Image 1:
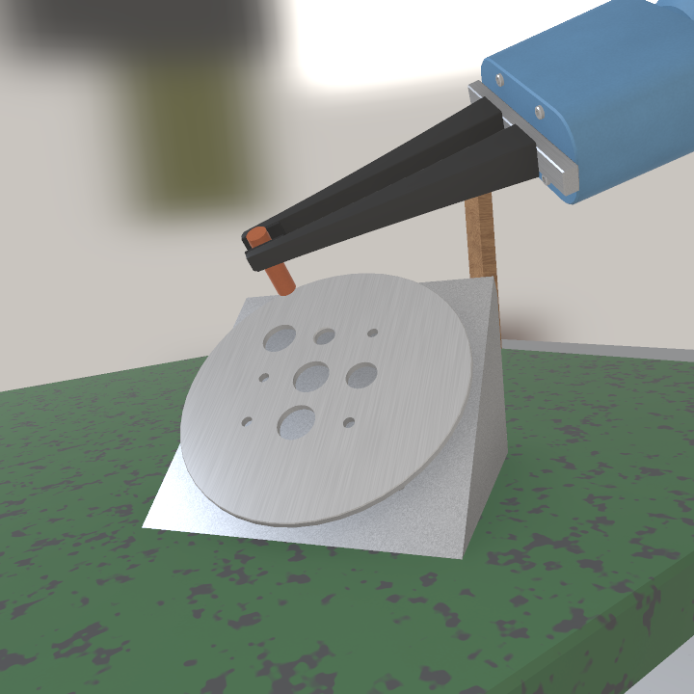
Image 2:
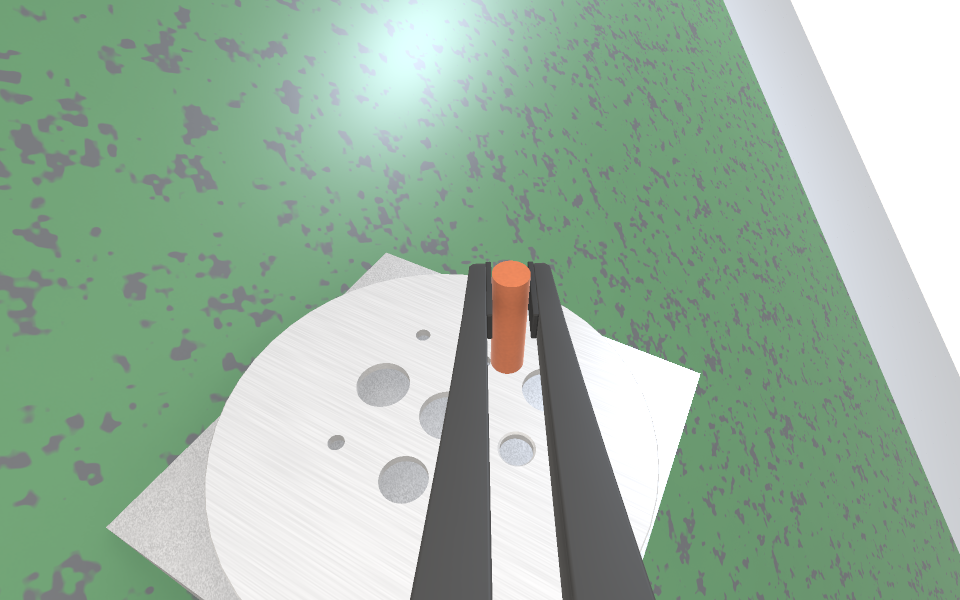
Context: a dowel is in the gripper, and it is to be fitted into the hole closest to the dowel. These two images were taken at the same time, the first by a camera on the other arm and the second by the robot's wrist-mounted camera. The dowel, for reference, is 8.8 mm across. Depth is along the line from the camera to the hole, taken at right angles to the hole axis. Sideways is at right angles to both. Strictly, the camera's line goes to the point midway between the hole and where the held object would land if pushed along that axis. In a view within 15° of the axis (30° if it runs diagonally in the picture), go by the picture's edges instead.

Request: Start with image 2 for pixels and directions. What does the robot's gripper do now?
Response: Shift the dowel 5 mm to the right and 4 mm toward the viewer. Then push it straight in.
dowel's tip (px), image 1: (286, 288)
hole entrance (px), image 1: (324, 335)
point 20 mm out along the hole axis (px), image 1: (309, 307)
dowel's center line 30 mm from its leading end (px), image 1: (258, 237)
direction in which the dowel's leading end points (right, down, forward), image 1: [0.32, 0.63, 0.71]
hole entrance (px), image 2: (516, 448)
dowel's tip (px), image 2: (506, 360)
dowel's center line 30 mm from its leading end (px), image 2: (510, 280)
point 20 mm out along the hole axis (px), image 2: (521, 413)
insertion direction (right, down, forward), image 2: [-0.01, 0.70, 0.71]
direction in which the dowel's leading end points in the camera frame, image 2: [0.01, 0.70, 0.72]
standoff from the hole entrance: 39 mm
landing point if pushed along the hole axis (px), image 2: (500, 435)
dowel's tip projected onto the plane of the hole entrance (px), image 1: (318, 345)
